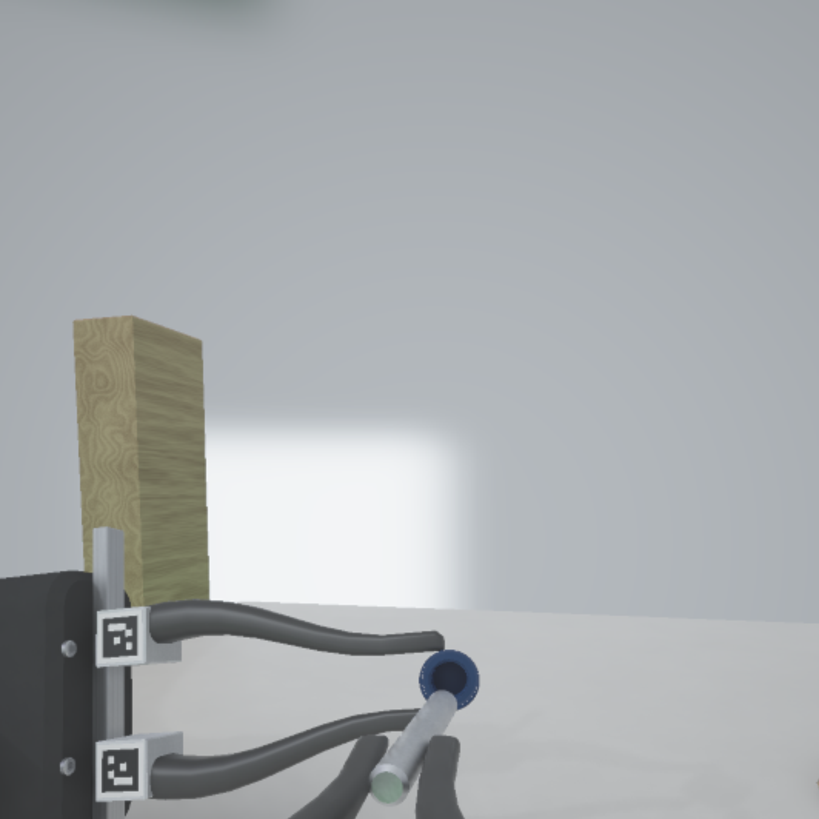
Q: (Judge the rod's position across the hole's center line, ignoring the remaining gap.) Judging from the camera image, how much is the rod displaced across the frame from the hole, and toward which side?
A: 1 mm toward the left
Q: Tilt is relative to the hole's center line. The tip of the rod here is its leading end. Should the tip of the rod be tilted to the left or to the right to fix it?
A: The tip should be tilted to the left.
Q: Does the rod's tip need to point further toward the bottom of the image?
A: Yes
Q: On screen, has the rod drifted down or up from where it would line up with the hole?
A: Down
